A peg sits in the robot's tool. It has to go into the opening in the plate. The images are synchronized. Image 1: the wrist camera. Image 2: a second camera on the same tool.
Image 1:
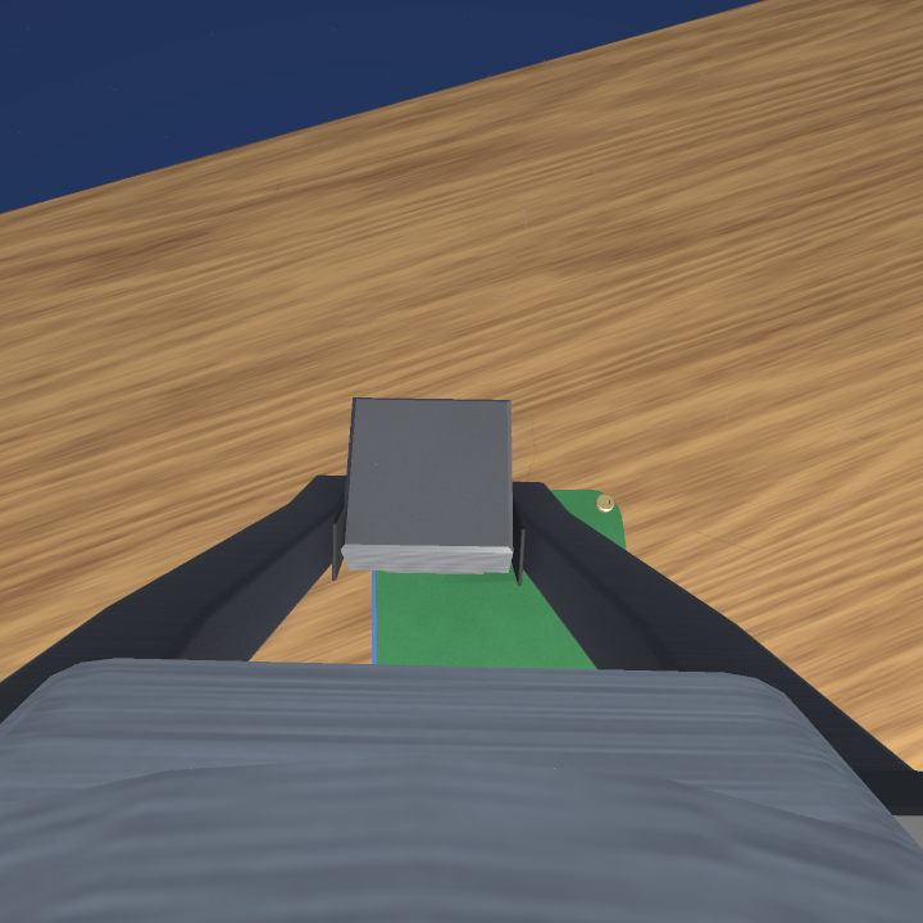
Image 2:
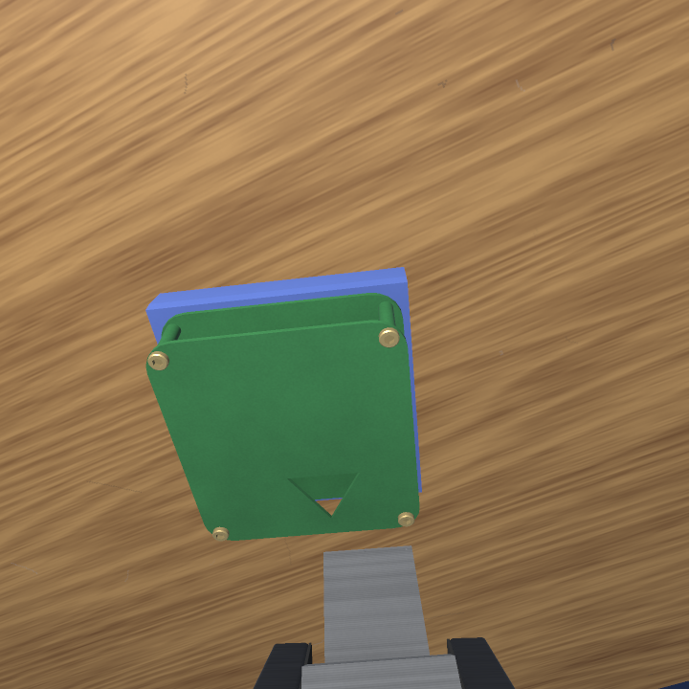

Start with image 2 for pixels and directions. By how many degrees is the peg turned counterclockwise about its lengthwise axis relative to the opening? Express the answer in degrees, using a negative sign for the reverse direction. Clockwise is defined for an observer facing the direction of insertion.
-4
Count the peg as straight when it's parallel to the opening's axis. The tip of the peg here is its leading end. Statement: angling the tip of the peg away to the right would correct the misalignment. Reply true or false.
true
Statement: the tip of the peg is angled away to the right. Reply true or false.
false
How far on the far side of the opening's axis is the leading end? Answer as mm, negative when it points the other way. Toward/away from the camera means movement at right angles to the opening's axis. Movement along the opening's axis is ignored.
-8.9
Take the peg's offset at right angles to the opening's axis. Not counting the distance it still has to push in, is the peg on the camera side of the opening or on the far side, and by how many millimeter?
On the camera side, 8.9 mm.
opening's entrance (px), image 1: [479, 559]
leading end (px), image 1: [436, 546]
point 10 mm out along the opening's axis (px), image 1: [481, 550]
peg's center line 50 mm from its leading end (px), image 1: [430, 479]
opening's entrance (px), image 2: [326, 490]
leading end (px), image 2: [368, 565]
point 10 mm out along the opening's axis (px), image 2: [325, 511]
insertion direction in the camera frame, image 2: [0.00, -0.54, 0.84]
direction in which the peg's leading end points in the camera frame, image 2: [-0.04, -0.54, 0.84]
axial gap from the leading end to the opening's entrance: 38.2 mm
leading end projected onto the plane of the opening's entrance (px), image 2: [365, 473]
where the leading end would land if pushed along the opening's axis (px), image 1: [433, 581]
